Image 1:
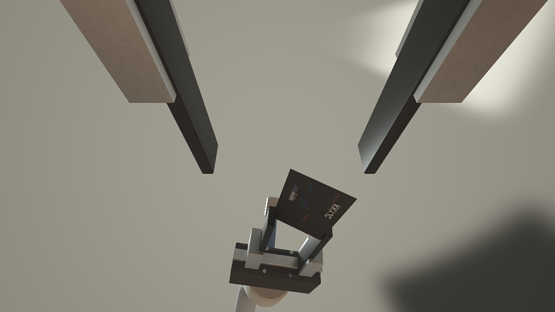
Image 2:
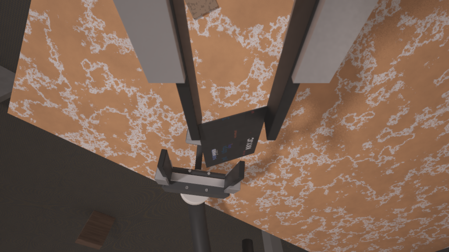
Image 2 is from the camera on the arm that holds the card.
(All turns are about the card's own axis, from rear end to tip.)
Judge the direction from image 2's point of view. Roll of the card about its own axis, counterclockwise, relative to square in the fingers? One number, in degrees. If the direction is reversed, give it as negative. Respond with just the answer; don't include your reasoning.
+18

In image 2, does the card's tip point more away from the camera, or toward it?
away

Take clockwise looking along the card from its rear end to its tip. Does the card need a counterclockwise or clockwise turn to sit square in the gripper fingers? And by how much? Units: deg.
18° clockwise

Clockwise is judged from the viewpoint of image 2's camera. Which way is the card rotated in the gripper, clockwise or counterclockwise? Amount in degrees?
18° counterclockwise

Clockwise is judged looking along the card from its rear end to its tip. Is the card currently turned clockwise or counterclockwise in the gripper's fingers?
counterclockwise
